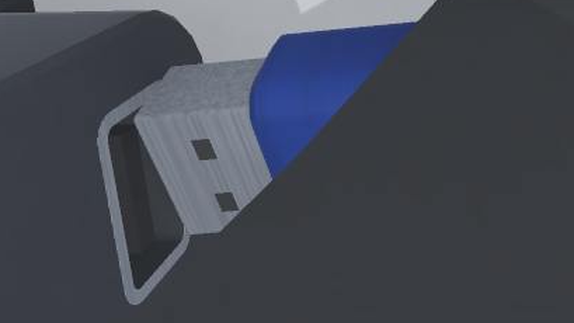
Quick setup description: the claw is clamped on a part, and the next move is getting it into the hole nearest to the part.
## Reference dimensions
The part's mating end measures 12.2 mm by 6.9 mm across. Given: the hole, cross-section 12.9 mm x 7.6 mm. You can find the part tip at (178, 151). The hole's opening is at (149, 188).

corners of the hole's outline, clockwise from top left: (105, 130), (162, 90), (185, 236), (134, 294)
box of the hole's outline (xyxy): [105, 90, 185, 294]
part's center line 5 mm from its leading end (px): (240, 145)
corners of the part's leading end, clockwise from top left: (169, 64), (218, 177), (187, 237), (129, 119)
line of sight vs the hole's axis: 61 degrees
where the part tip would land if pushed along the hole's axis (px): (170, 151)
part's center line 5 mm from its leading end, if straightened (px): (240, 150)
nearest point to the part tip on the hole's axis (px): (157, 188)

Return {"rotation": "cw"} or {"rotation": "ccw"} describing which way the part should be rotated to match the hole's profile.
{"rotation": "cw"}

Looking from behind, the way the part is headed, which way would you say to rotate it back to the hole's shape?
Clockwise.

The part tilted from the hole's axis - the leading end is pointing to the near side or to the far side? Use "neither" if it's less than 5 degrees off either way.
neither

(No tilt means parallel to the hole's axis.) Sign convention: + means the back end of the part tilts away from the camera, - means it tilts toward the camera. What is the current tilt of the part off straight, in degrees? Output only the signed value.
-2

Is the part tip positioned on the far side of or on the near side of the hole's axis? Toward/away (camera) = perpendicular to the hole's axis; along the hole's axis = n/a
far side

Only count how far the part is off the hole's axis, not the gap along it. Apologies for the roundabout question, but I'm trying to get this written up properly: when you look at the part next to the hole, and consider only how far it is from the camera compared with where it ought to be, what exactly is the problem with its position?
It's too far from the camera

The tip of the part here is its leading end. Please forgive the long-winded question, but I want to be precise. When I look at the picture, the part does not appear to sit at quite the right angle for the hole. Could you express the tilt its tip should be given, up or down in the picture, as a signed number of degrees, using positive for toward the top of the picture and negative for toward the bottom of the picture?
+4°

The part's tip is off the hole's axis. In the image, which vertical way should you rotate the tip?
Up
